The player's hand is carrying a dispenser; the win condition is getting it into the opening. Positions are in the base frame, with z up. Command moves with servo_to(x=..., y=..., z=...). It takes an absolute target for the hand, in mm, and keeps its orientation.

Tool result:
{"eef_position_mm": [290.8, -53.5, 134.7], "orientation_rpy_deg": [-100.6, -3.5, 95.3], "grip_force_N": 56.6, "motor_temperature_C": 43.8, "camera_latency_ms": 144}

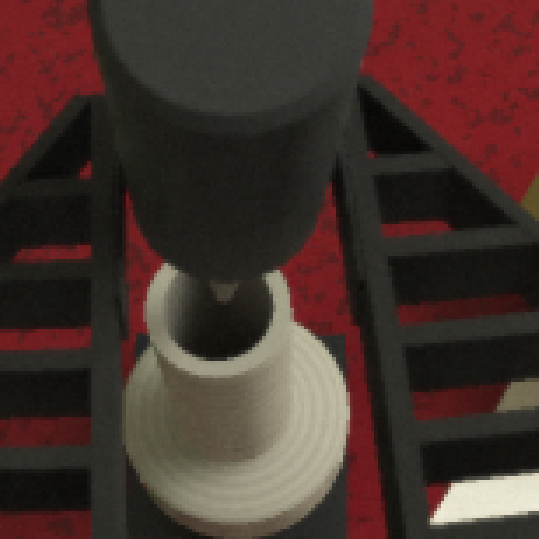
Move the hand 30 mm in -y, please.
servo_to(x=290.8, y=-83.5, z=134.7)
